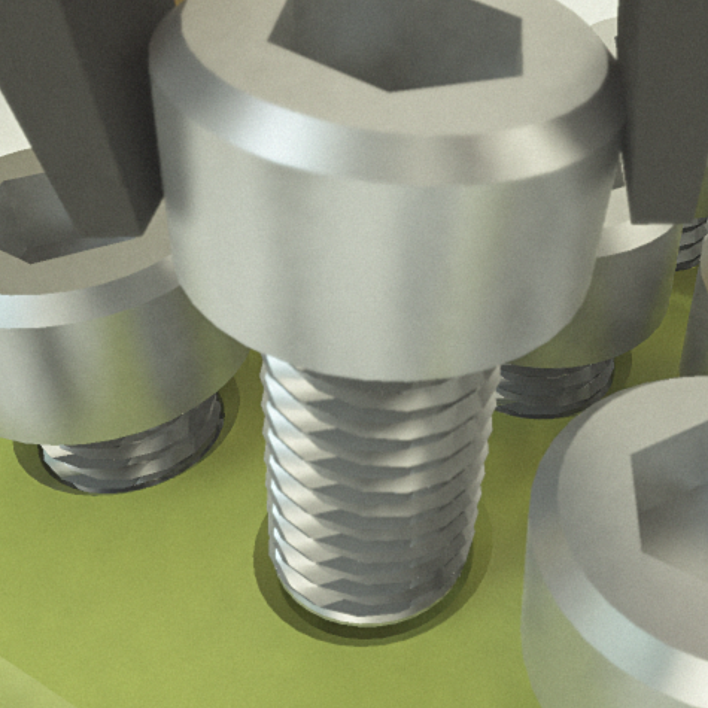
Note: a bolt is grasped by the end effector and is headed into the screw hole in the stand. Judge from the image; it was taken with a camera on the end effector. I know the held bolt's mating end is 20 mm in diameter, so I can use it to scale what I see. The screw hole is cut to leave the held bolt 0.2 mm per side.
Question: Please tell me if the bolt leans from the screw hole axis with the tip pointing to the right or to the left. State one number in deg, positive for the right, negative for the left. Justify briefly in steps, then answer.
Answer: Tip at [371, 544]
50 mm back along its center line: [399, 95]
If it were straight, that would be at [329, 87]
The difference has a component of 68.5 px to the right
At about 15.01 px/mm, that's 68.5 / 15.01 = 4.6 mm
Its rear end leans asin(4.6 / 50) = 5° that way, so its tip points to the left
Answer: -5

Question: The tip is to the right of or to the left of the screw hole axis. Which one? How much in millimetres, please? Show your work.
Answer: Tip at [371, 544], screw hole at [375, 540]
Gap along the axis ≈ 2.3 mm
Pushed straight in, it lands at [373, 558]
Its miss has a component of 3.7 px to the left
Scale that way ≈ 9.96 px/mm
Offset = 3.7 / 9.96 = 0.4 mm
Answer: 0.4 mm left

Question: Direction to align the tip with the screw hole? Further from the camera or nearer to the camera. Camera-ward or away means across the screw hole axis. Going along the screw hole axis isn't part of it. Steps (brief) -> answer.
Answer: Tip at [371, 544], screw hole at [375, 540]
Gap along the axis ≈ 2.3 mm
Pushed straight in, it lands at [373, 558]
Its miss has a component of 17.3 px nearer to the camera
Scale that way ≈ 7.96 px/mm
Offset = 17.3 / 7.96 = 2.2 mm
Answer: further

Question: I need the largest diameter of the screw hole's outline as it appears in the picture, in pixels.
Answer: 201

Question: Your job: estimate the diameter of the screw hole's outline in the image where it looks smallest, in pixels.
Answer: 159

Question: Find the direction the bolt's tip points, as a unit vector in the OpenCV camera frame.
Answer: [-0.16, 0.76, 0.62]
